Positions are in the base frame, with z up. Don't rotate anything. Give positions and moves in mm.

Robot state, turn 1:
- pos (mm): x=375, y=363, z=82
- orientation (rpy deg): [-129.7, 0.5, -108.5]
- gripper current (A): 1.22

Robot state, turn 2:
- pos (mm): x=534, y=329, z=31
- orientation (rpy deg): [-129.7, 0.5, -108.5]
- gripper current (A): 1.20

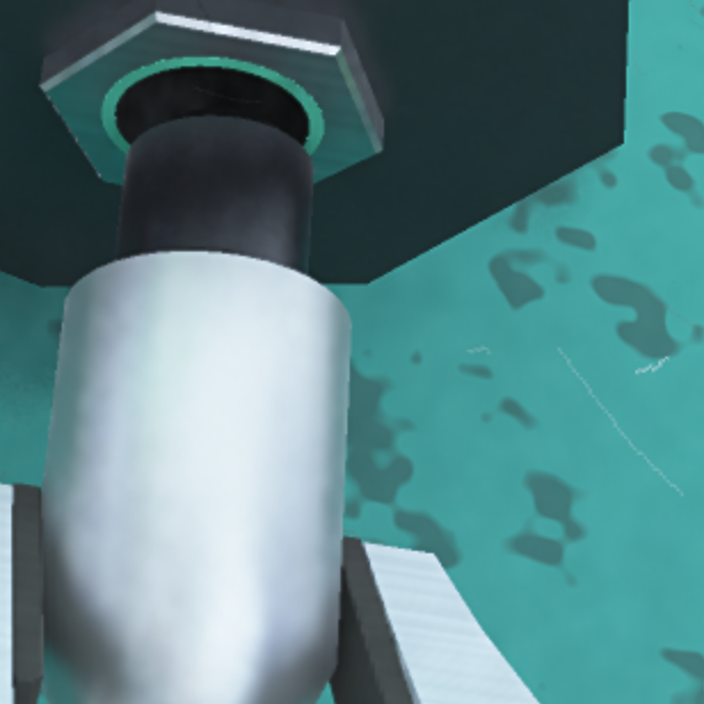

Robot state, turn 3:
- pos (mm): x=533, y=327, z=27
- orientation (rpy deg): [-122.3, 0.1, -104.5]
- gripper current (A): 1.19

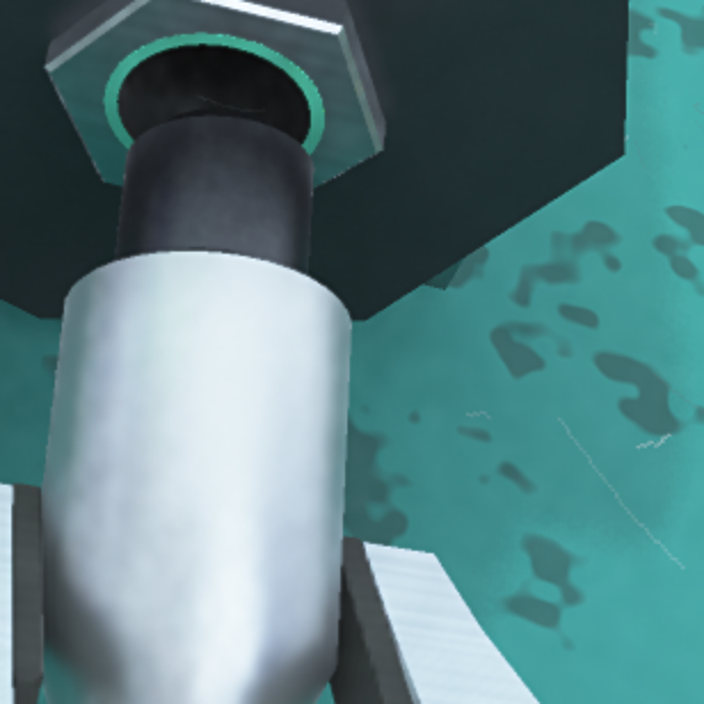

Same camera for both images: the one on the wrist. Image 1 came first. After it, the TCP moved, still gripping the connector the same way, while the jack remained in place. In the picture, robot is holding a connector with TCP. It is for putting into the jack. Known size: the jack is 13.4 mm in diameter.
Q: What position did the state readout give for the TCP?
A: x=533, y=327, z=27
